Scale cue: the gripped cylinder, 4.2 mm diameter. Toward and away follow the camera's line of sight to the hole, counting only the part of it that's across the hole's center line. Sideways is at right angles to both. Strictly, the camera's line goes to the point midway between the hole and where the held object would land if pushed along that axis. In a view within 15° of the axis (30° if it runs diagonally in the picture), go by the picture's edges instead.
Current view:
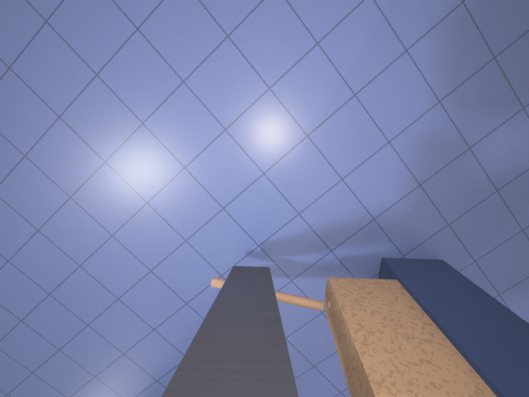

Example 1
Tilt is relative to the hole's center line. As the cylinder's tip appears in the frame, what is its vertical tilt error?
Tip tilted down
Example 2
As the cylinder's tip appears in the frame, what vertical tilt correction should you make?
Tip tilted up
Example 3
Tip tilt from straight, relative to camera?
6° away from the camera.
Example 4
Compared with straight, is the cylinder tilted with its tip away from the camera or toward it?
It's tilted with its tip away from the camera.
